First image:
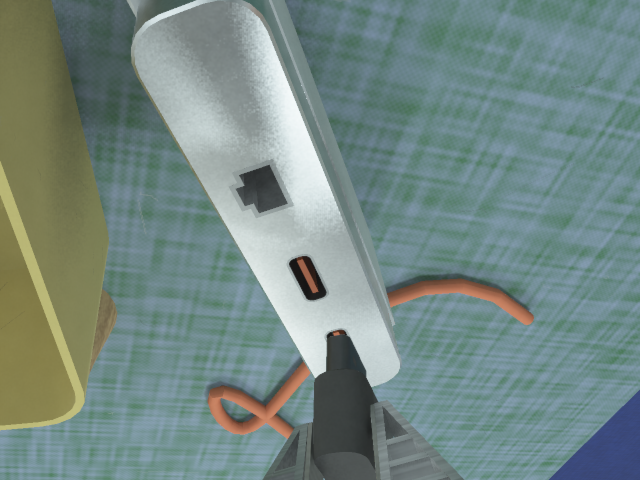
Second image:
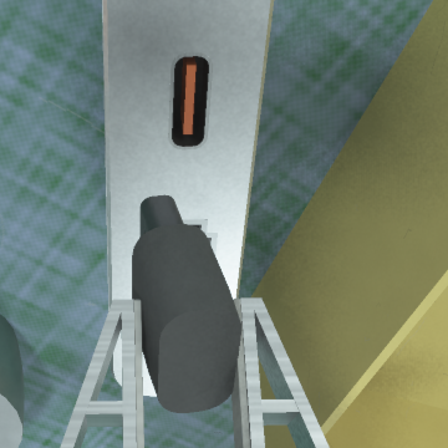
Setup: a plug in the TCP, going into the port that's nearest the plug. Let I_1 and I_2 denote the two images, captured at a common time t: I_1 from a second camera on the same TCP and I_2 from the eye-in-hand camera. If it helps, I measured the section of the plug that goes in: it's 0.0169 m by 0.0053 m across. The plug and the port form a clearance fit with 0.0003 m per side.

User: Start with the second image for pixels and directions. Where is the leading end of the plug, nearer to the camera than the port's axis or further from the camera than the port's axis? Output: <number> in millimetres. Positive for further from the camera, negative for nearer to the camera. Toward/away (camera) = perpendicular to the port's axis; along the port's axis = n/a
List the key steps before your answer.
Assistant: The second image: leading end at (156, 241), port at (189, 103)
The first image: leading end at (347, 355), port at (308, 278)
Let g be the gap along the axis, d the offset away from the second image's camera, and s the offset to the right in the second image
s ≈ -7.9 mm
In the second image it looks 19.3 mm out along the axis: 0.48 g + 0.88 d + 0.05 s = 19.3
In the first image it looks 18.1 mm out along the axis: 0.73 g - 0.64 d + 0.23 s = 18.1
Solving: g = 31.7 mm, d = 5.1 mm
So: 5.1
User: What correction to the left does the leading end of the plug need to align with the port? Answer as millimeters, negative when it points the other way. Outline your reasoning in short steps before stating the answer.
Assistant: Leading end at (156, 241), port at (189, 103)
Gap along the axis ≈ 31.9 mm
Pushed straight in, it lands at (148, 134)
Its miss has a component of 44.2 px to the left
Scale that way ≈ 5.61 px/mm
Offset = 44.2 / 5.61 = 7.9 mm
So: -7.9
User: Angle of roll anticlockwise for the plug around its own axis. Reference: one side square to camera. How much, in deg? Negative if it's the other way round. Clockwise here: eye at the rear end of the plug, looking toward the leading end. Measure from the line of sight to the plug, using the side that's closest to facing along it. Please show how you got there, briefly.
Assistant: Across its leading end, its midline runs from (139, 243) to (173, 239)
Square to the camera, that would run from (139, 247) to (172, 235)
So it's rolled about 16° clockwise
So: -16
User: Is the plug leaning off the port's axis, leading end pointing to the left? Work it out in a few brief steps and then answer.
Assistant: Leading end at (156, 241)
20 mm back along its center line: (186, 329)
If it were straight, that would be at (162, 332)
The difference has a component of 24.1 px to the right
At about 7.5 px/mm, that's 24.1 / 7.5 = 3.2 mm
Its rear end leans asin(3.2 / 20) = 9° that way, so its leading end points to the left
So: Yes
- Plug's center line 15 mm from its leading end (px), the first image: (347, 418)
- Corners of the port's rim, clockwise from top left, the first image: (286, 260), (308, 253), (328, 295), (308, 302)
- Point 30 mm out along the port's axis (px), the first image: (323, 372)
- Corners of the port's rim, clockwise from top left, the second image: (174, 56), (209, 55), (203, 146), (171, 146)
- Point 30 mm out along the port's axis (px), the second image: (204, 200)
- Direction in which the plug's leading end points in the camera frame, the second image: [-0.16, -0.64, 0.75]
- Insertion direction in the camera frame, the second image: [0.00, -0.66, 0.75]
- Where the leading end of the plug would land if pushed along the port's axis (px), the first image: (327, 255)
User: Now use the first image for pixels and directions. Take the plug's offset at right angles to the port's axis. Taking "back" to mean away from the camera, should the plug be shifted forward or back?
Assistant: back
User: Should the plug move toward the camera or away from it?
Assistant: away
